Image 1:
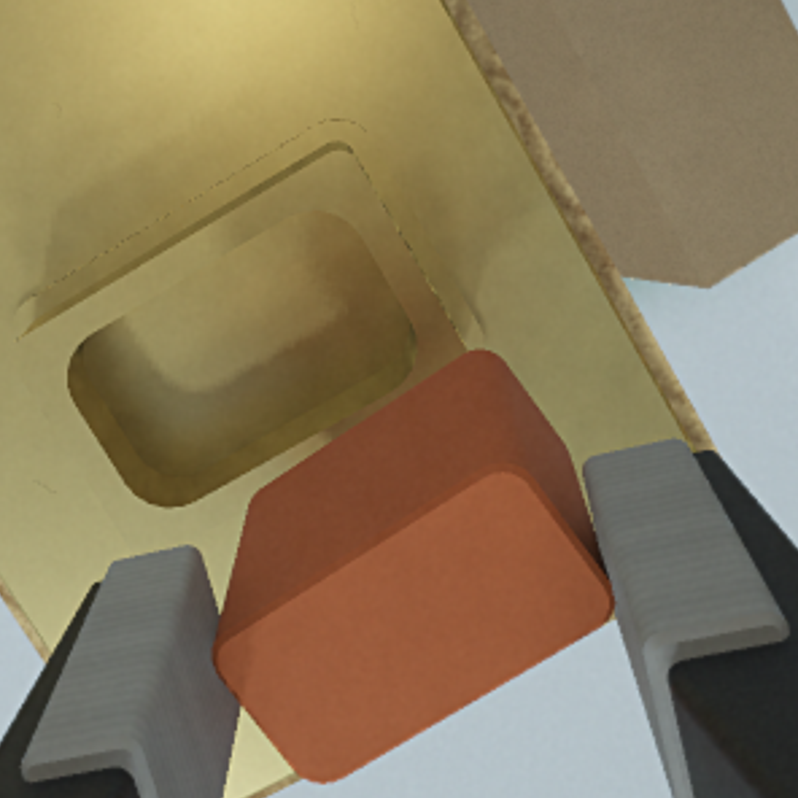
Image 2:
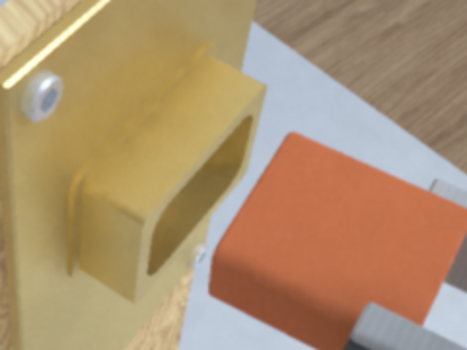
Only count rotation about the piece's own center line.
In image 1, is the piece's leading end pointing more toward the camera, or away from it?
away

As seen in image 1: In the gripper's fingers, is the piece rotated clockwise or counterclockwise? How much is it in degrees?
counterclockwise, 21°

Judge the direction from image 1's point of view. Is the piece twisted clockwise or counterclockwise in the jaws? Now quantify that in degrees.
counterclockwise, 21°

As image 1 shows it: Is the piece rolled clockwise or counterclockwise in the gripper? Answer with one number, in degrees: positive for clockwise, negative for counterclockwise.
-21

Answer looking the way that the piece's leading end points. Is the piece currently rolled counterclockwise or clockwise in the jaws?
counterclockwise
